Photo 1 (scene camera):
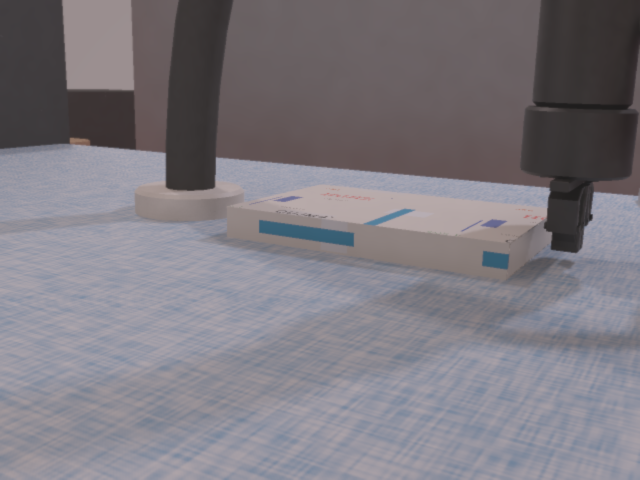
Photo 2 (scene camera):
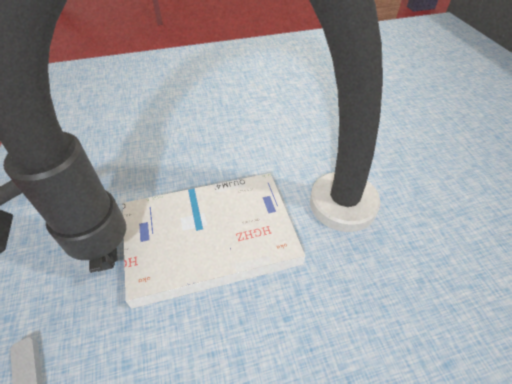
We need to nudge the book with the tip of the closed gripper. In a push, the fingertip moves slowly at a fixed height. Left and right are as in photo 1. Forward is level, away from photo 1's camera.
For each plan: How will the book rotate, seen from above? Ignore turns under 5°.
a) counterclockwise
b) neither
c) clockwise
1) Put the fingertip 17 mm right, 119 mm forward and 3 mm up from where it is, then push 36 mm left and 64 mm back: c
